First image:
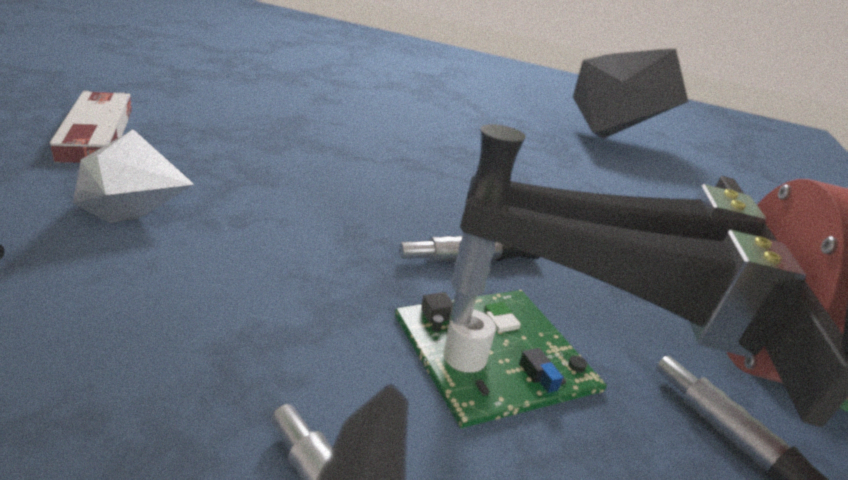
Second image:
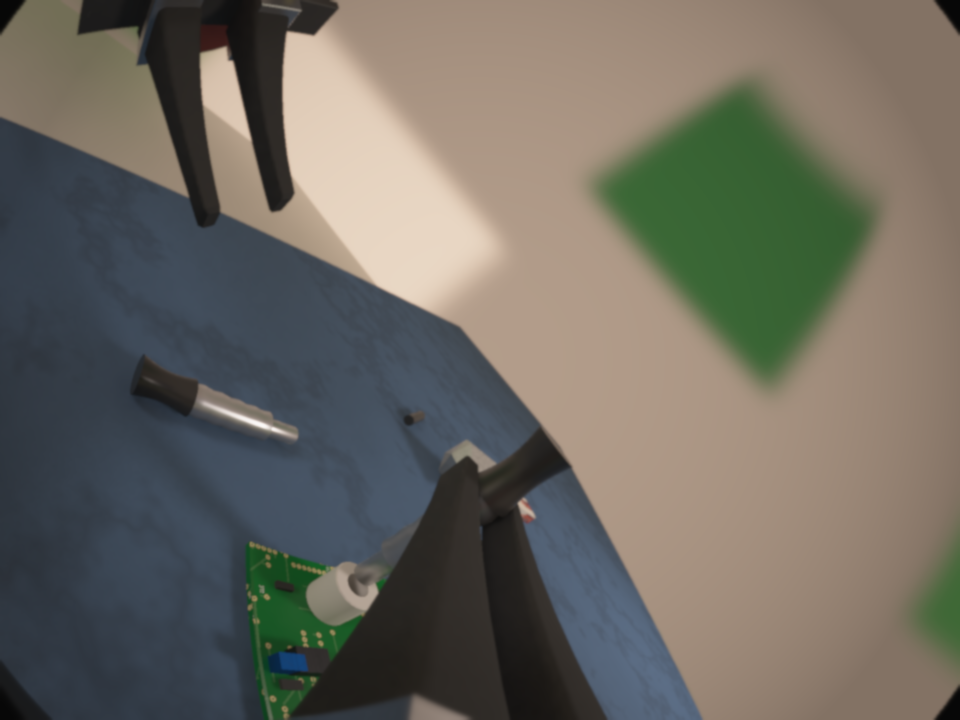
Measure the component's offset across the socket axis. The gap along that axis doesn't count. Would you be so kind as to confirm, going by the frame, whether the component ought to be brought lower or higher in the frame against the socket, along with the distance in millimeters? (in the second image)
Lower, 2 mm

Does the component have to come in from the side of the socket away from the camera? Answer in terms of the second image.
Yes
